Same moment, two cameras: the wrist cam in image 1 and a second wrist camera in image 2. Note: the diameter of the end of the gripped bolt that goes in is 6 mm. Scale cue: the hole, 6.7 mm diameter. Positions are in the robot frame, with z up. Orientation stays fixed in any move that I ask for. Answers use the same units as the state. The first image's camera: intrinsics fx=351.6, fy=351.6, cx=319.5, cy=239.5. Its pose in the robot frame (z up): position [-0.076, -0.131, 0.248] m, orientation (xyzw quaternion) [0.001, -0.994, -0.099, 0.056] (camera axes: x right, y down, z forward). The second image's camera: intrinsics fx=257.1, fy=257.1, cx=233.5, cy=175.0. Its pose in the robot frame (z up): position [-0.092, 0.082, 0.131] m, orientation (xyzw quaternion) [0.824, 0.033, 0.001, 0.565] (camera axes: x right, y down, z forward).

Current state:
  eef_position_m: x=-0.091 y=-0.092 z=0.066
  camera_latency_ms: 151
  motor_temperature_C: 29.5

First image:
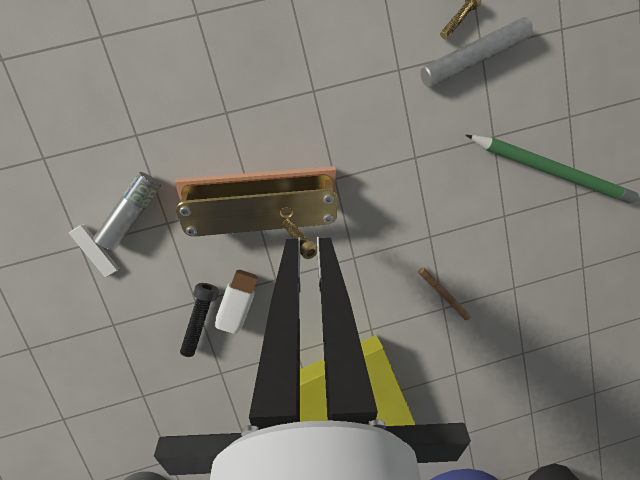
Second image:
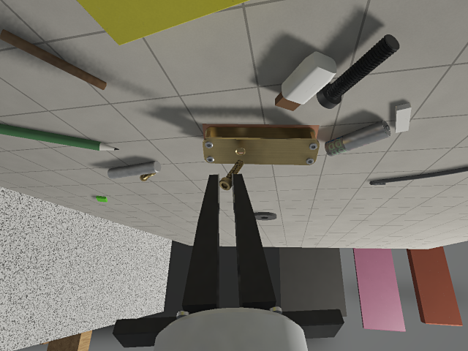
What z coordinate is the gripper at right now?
0.066

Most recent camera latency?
151 ms

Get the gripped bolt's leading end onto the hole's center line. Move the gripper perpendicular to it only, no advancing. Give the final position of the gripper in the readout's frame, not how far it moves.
x=-0.091 y=-0.090 z=0.065
